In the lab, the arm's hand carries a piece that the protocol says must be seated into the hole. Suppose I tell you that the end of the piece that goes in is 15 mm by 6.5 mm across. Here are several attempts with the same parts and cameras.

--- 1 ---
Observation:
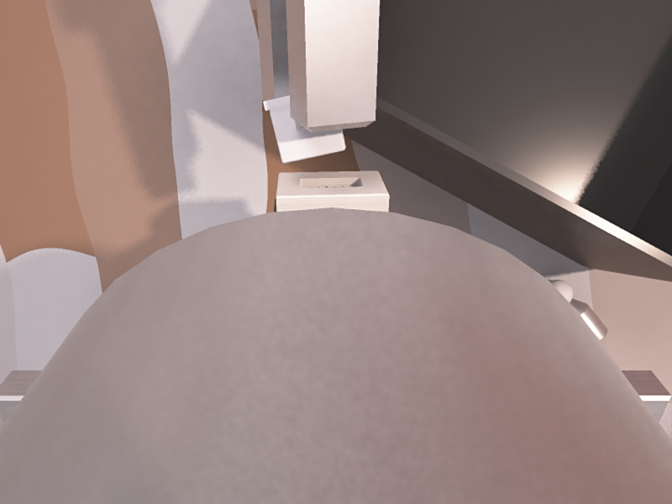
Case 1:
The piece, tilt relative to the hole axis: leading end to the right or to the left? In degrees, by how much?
right, 12 deg

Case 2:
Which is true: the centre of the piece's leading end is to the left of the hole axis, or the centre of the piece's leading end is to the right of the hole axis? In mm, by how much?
left, 4 mm

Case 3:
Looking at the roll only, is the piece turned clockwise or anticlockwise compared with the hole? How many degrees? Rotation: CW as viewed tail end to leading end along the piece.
clockwise, 4 deg

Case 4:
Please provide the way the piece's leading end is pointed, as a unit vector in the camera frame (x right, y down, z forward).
[0.22, 0.94, 0.28]

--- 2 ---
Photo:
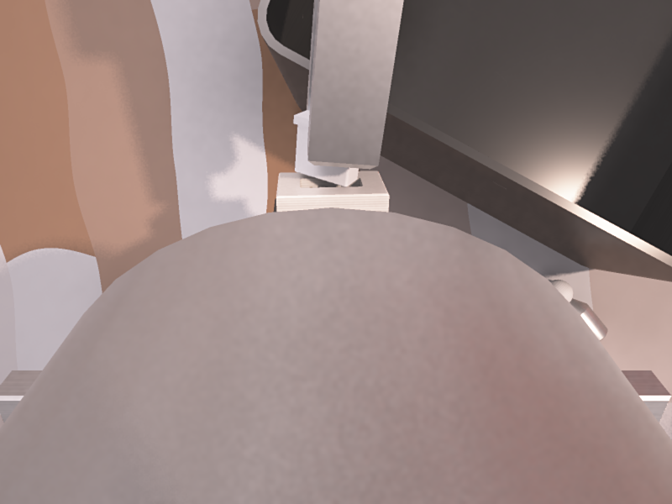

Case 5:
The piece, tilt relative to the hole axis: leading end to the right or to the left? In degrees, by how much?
left, 6 deg

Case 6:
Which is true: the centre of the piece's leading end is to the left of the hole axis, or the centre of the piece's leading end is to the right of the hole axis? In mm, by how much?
left, 1 mm

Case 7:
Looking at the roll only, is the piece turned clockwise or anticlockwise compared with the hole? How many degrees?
clockwise, 32 deg

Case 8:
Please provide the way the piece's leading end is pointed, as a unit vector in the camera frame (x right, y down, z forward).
[-0.10, 0.85, 0.51]

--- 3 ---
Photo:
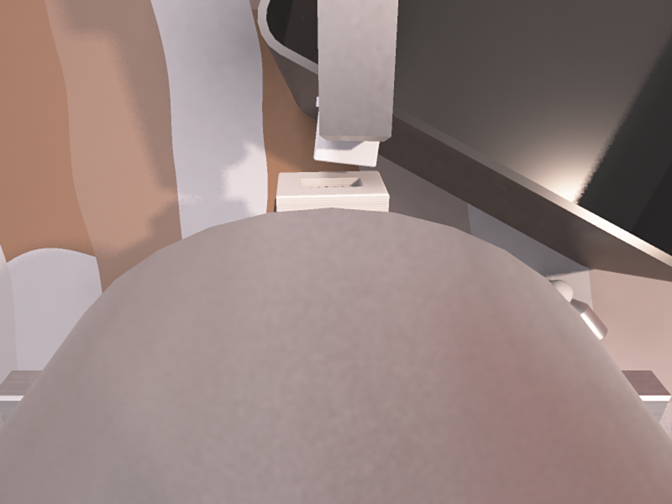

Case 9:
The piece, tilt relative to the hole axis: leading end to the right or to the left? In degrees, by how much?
left, 7 deg

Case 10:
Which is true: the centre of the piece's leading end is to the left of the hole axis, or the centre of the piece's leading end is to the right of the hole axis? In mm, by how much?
right, 3 mm

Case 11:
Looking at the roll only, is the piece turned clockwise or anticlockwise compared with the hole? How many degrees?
clockwise, 2 deg

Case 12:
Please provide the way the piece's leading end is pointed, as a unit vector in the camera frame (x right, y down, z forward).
[-0.12, 0.94, 0.31]

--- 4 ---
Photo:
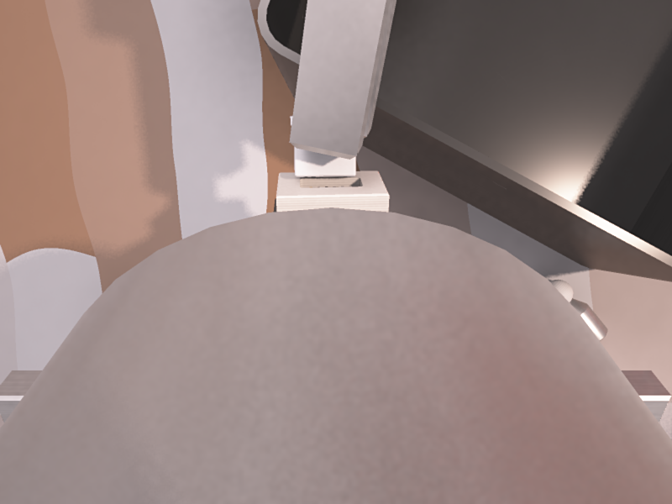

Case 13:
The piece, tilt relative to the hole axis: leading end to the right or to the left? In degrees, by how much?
0 deg

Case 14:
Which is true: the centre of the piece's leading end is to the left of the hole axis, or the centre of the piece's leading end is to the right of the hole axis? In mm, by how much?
left, 1 mm

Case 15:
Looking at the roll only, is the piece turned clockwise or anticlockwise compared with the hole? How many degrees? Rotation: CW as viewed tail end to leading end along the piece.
clockwise, 3 deg

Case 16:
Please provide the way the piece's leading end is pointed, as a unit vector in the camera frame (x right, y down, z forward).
[0.01, 1.00, 0.10]

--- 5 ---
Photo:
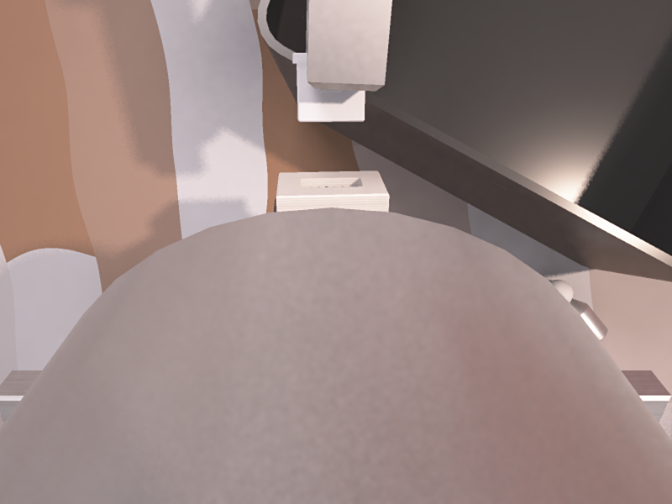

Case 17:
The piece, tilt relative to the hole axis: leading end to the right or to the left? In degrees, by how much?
0 deg

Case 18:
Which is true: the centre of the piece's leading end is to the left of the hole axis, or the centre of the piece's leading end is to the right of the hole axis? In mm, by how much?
0 mm

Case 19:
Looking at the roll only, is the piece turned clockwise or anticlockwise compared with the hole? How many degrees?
clockwise, 2 deg

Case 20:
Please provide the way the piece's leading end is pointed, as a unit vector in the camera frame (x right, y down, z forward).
[0.00, 0.93, 0.37]
